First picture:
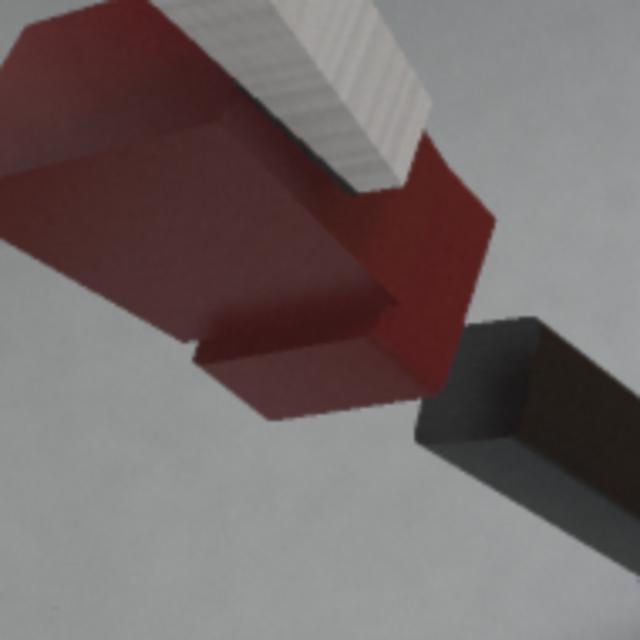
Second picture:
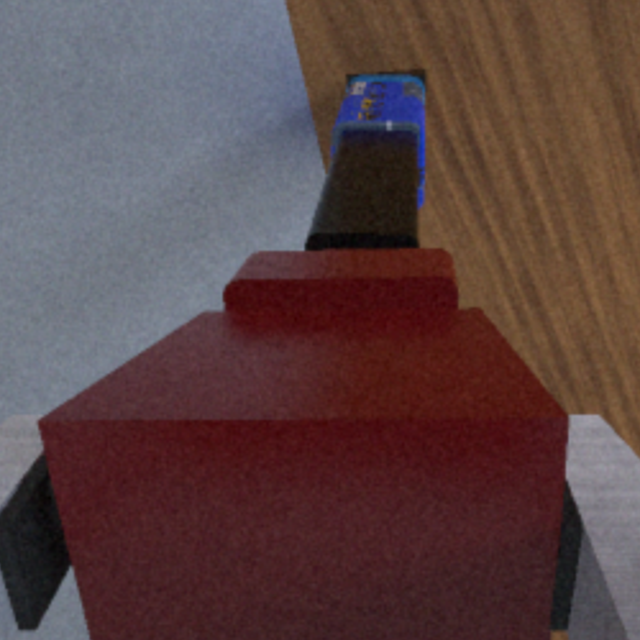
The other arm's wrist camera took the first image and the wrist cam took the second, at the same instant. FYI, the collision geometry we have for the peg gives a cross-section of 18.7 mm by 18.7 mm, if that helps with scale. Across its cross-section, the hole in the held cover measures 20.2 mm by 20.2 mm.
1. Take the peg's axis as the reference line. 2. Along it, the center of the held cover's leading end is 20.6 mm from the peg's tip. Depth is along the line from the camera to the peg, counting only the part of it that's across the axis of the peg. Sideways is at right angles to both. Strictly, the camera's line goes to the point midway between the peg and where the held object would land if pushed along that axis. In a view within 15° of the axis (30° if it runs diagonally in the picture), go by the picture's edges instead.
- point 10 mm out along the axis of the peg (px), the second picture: (359, 313)
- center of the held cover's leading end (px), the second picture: (353, 347)
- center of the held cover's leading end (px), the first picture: (382, 317)
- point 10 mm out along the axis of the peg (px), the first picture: (433, 350)
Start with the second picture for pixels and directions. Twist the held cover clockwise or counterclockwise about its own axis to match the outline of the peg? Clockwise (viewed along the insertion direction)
clockwise
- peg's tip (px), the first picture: (477, 380)
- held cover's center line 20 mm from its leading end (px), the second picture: (340, 408)
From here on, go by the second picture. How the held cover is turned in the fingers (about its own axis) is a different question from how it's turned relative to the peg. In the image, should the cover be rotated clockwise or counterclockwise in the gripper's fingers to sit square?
clockwise
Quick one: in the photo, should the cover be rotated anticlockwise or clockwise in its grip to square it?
It should be rotated clockwise in its grip.
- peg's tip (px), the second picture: (362, 286)
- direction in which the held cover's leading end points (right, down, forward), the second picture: [0.04, -0.42, 0.91]
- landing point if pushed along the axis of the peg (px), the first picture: (476, 380)
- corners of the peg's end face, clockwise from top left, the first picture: (437, 328), (543, 313), (519, 436), (410, 447)
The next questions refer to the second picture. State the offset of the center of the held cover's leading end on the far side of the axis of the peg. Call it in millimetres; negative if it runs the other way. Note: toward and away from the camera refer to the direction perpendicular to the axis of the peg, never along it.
0.0
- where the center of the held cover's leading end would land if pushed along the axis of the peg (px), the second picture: (361, 286)
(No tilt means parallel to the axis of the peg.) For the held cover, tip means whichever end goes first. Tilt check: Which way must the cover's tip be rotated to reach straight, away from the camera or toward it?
The tip must be rotated 8° toward the camera.
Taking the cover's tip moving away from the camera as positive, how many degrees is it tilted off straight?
8°
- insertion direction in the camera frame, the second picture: [0.03, -0.54, 0.84]
